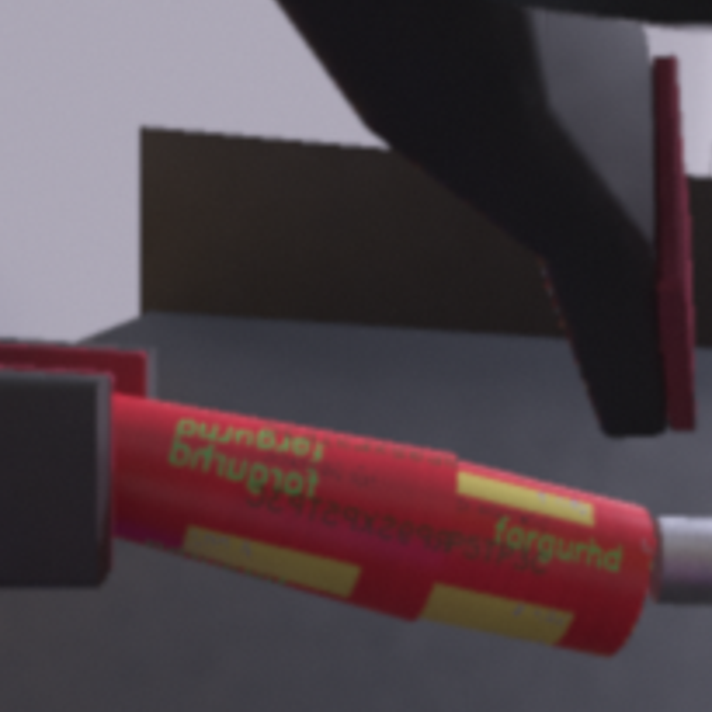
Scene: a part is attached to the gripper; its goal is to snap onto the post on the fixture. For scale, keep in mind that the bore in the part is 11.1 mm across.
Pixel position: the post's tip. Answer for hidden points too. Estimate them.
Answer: (655, 560)
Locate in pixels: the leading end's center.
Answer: (623, 582)
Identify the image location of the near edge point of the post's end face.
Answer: (663, 560)
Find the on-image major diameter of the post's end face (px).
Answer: 87
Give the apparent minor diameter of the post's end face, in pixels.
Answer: 15
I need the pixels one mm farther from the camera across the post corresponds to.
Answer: 1.5
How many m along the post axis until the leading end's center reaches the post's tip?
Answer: 0.003 m
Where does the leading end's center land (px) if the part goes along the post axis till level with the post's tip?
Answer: (651, 583)
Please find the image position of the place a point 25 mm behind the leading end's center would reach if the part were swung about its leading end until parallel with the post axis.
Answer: (413, 576)
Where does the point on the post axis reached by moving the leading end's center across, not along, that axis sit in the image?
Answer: (627, 559)
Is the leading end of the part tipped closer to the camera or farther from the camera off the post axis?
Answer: farther
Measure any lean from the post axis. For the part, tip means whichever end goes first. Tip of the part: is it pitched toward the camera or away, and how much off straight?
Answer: Away, 10°
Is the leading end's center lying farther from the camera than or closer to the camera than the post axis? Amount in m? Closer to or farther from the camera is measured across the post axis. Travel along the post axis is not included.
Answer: Unclear from this view: somewhere between 0.003 m closer and 0.007 m farther. A closer look or another angle would help.
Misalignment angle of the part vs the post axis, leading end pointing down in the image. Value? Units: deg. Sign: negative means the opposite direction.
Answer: 11
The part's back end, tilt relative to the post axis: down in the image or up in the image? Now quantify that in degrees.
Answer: 11° up
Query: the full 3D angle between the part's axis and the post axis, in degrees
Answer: 15
